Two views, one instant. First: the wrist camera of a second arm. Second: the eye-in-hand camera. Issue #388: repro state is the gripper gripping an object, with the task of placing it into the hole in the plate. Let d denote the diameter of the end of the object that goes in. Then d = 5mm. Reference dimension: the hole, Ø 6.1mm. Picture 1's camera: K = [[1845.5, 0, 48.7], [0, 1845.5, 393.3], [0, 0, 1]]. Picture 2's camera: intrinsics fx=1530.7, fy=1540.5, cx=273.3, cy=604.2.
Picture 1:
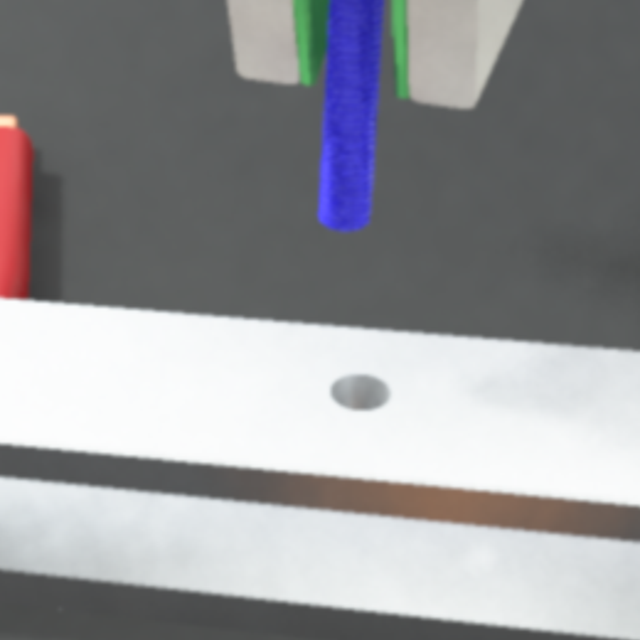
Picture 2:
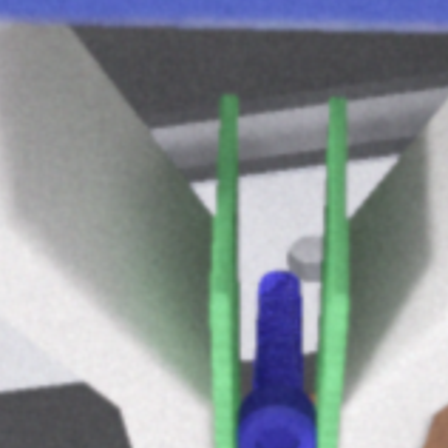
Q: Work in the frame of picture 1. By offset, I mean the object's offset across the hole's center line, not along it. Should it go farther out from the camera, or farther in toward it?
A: Farther in toward the camera, 6 mm.

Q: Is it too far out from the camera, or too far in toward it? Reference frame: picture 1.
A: Too far out from the camera, 6 mm.

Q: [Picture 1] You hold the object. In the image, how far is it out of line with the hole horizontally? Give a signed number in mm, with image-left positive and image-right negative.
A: +3 mm

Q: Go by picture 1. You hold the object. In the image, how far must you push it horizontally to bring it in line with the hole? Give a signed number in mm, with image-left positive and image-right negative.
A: -3 mm
